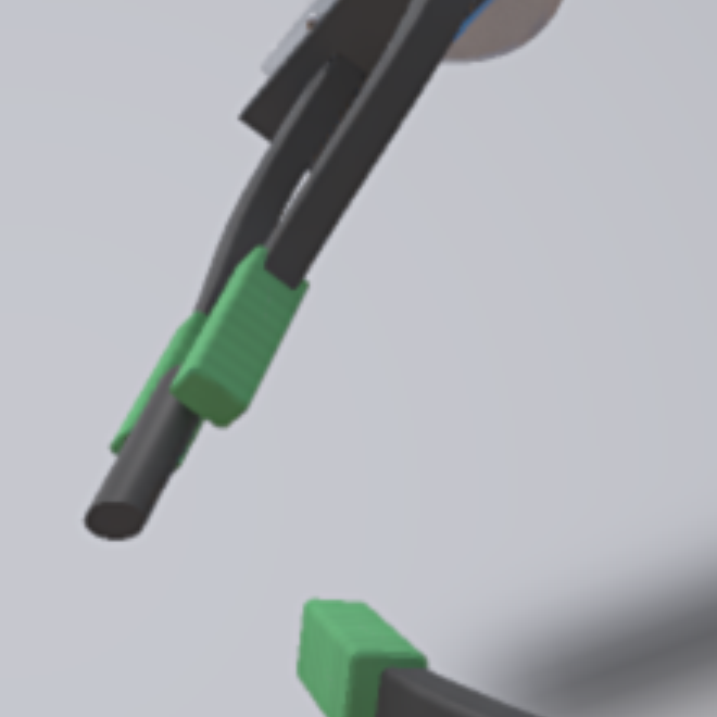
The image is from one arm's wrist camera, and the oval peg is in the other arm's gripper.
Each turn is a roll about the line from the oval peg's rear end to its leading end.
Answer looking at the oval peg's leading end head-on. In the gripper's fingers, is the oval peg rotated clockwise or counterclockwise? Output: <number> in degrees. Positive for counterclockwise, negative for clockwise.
-10
